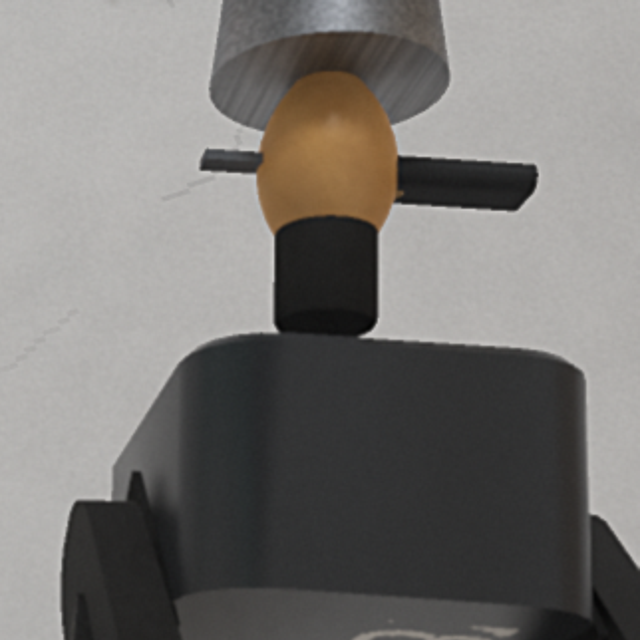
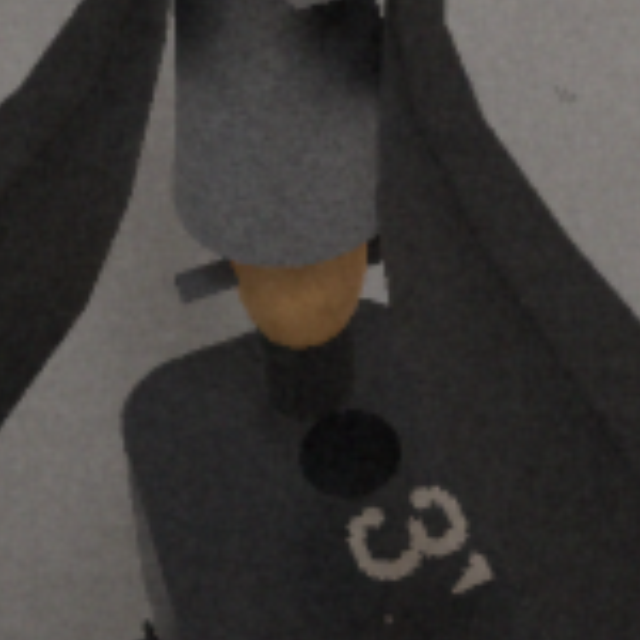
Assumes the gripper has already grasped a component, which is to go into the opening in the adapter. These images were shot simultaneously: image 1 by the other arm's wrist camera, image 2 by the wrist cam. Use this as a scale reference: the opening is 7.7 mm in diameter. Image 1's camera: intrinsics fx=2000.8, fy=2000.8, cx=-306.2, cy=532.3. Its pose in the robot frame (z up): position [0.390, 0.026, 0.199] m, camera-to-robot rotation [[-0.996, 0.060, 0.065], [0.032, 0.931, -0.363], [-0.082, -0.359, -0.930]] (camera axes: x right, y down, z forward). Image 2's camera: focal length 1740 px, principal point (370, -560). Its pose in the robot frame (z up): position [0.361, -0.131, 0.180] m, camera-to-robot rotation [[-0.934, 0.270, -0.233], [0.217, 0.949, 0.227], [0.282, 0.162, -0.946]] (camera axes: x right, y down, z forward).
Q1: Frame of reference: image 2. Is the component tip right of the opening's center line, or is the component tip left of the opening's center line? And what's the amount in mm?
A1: 2 mm left

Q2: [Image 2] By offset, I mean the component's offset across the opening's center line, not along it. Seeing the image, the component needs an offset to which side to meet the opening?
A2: The right

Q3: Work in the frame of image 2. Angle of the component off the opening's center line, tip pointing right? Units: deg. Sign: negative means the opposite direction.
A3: 0

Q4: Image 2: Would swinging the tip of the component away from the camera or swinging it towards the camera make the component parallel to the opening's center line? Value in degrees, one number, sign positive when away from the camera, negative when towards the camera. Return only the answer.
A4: 0
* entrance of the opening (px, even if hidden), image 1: (361, 435)
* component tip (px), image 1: (325, 325)
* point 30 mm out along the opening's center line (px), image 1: (361, 42)
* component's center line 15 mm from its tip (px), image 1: (327, 129)
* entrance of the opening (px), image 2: (350, 452)
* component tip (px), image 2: (310, 382)
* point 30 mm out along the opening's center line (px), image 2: (320, 122)
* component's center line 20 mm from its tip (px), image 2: (290, 157)
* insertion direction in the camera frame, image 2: [0.07, 0.95, 0.31]
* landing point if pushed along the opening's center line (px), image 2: (318, 464)
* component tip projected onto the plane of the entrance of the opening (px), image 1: (324, 433)

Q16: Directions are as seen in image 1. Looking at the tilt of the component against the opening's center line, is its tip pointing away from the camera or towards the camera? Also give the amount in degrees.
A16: 0°

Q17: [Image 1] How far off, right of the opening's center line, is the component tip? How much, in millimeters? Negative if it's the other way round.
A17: -2
